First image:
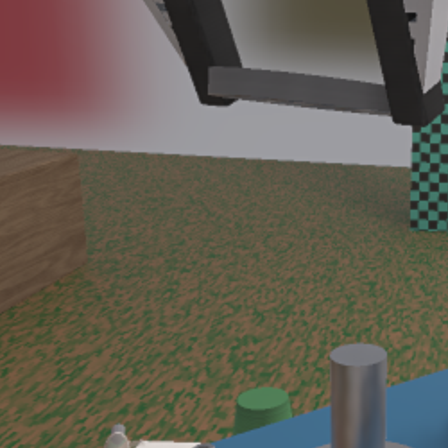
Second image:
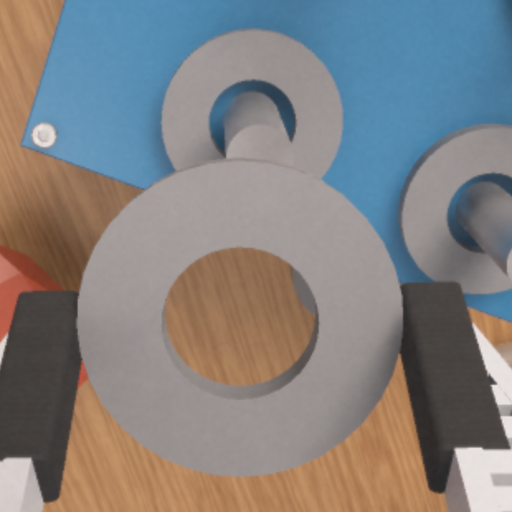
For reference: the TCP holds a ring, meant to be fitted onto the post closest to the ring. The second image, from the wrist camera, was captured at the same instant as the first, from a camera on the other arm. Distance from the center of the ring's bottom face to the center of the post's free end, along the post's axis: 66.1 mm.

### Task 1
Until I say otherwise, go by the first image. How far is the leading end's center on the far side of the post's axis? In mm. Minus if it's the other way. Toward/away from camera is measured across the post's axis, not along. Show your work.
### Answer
The first image: leading end at (315, 106), post at (358, 354)
The second image: leading end at (240, 314), post at (260, 158)
Let g be the gap along the axis, d the offset away from the first image's camera, and s the offset to the right in the first image
s ≈ -10.5 mm
In the first image it looks 59.3 mm out along the axis: 0.92 g + 0.4 d + 0.01 s = 59.3
In the second image it looks 22.5 mm out along the axis: 0.23 g - 0.88 d - 0.42 s = 22.5
Solving: g = 66.0 mm, d = -3.3 mm
So: -3.3
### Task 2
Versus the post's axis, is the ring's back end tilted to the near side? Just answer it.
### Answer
No
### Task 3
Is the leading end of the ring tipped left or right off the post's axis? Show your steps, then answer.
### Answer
Leading end at (315, 106)
10 mm back along its center line: (318, 64)
If it were straight, that would be at (314, 64)
The difference has a component of 3.2 px right
At about 4.36 px/mm, that's 3.2 / 4.36 = 0.7 mm
Its back end leans asin(0.7 / 10) = 4° that way, so its leading end points left
So: Left
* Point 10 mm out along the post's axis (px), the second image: (262, 169)
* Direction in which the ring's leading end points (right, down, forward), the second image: [-0.01, -0.20, 0.98]
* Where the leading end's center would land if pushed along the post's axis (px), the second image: (231, 197)
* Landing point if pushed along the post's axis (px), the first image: (318, 360)
